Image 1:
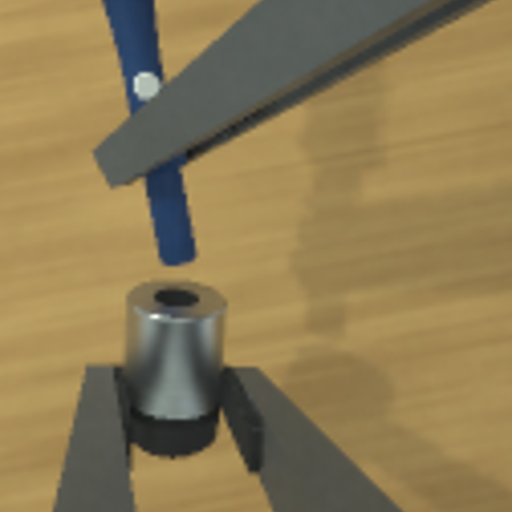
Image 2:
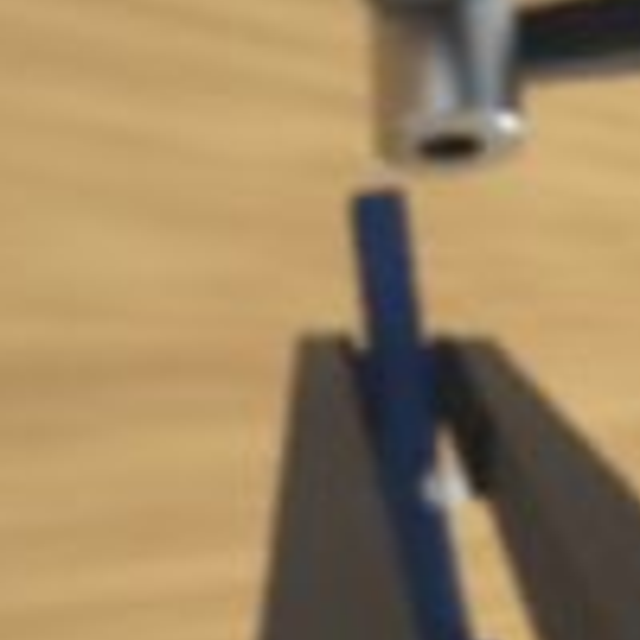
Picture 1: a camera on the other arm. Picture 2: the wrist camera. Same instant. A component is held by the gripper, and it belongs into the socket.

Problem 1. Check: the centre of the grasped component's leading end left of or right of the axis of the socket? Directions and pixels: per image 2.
left
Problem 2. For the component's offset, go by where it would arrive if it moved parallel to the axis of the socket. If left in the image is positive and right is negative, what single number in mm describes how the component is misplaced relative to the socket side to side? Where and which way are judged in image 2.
+7.8 mm
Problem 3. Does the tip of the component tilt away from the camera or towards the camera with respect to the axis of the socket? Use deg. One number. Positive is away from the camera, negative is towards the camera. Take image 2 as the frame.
-13
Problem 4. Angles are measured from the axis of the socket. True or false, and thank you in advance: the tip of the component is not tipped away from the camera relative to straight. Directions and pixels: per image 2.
True
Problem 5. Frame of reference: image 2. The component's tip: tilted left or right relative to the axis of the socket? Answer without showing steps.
left
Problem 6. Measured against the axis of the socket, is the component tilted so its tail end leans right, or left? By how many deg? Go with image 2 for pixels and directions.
right, 4°
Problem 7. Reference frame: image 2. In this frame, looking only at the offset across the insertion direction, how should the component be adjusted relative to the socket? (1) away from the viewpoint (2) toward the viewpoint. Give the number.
2
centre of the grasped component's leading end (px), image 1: (178, 259)
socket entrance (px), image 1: (176, 297)
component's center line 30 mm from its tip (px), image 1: (144, 80)
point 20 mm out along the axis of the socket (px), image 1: (182, 173)
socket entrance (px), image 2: (450, 148)
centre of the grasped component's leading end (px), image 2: (376, 193)
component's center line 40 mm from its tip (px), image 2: (427, 602)
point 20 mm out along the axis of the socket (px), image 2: (465, 339)
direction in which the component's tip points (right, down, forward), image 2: [-0.09, -0.96, 0.26]
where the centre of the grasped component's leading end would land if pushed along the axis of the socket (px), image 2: (374, 166)
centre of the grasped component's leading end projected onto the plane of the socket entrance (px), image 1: (178, 277)
